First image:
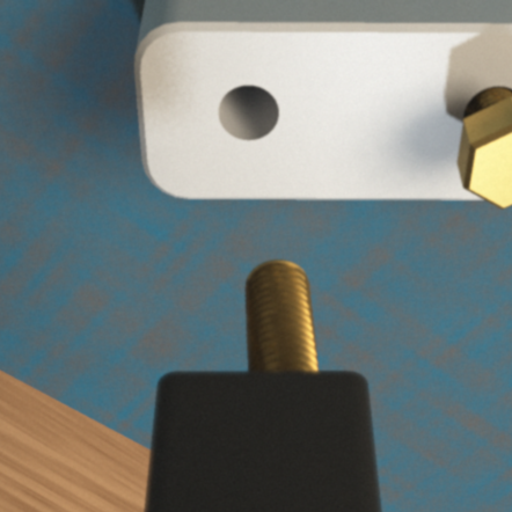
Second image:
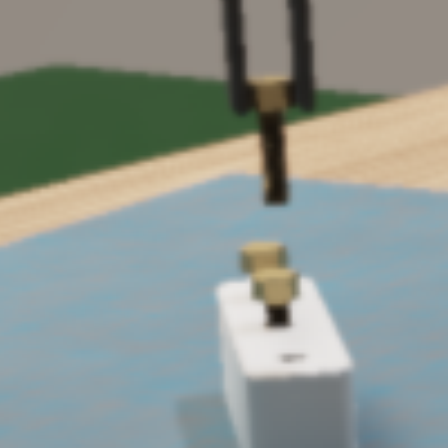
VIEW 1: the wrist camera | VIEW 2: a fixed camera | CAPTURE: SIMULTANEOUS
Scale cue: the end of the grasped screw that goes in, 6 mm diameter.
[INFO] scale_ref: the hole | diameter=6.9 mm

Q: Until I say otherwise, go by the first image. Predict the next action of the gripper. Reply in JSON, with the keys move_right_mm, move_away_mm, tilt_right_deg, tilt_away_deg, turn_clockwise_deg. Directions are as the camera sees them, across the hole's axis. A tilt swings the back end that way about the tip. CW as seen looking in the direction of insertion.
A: {"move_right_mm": -2.9, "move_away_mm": 0.5, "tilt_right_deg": -2, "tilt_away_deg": 0, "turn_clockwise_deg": 0}
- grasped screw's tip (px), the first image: (277, 283)
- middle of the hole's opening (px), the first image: (248, 113)
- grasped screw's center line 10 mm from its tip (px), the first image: (282, 357)
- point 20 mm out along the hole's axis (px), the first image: (247, 213)
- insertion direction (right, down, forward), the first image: [0.00, -0.70, 0.71]
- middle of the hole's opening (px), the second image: (291, 357)
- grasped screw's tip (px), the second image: (276, 203)
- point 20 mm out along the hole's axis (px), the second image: (284, 264)
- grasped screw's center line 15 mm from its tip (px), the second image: (272, 131)
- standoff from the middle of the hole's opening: 32 mm
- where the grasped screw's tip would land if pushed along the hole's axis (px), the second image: (287, 354)
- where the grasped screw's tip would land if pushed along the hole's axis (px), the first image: (274, 108)
